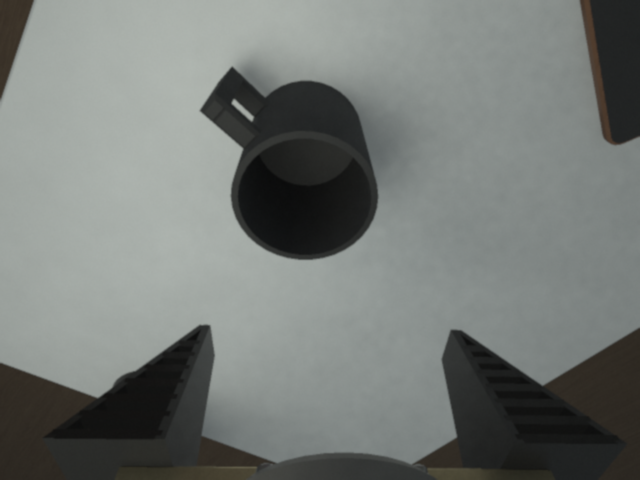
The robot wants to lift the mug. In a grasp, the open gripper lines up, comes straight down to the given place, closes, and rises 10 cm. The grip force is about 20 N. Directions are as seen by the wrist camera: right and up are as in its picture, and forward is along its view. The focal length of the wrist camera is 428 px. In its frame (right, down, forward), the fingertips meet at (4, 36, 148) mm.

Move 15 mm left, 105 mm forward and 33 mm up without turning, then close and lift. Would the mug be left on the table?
Yes

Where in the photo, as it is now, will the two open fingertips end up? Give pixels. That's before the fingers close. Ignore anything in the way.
(232, 243) and (368, 247)

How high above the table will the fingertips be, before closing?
69 mm
